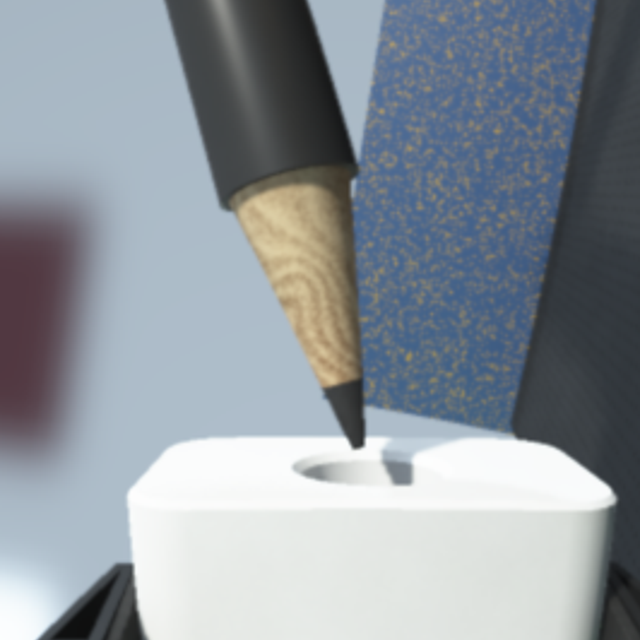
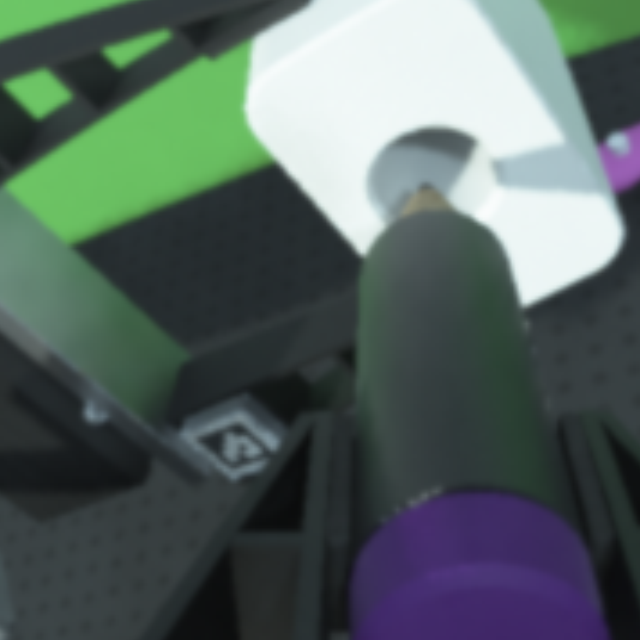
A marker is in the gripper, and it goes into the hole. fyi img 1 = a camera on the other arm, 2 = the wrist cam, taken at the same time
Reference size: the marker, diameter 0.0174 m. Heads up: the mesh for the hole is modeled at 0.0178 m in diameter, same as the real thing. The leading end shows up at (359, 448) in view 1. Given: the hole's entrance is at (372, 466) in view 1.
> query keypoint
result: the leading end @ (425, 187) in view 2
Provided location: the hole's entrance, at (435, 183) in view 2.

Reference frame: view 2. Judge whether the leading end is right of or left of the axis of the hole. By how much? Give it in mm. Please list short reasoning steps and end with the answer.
Leading end at (425, 187), hole at (435, 183)
Gap along the axis ≈ 2.4 mm
Pushed straight in, it lands at (424, 178)
Its miss has a component of 10.1 px left
Scale that way ≈ 7.06 px/mm
Offset = 10.1 / 7.06 = 1.4 mm
Answer: left, 1.4 mm
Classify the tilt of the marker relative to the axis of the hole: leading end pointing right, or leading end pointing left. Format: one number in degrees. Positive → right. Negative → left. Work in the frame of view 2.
0
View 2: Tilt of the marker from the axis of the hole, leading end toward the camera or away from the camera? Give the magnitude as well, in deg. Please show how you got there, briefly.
If it were straight, the marker would be seen about 35° from end-on
It's seen about 19° from end-on
Its rear end leans 35 - 19 = 16° toward the camera, so its leading end points away from the camera
Answer: away, 16 degrees
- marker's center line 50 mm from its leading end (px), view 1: (256, 70)
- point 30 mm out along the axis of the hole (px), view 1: (374, 220)
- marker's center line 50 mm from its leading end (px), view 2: (444, 344)
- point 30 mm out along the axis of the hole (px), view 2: (455, 319)
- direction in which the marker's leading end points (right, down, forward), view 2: [-0.03, -0.55, 0.84]
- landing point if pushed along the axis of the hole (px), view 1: (359, 467)
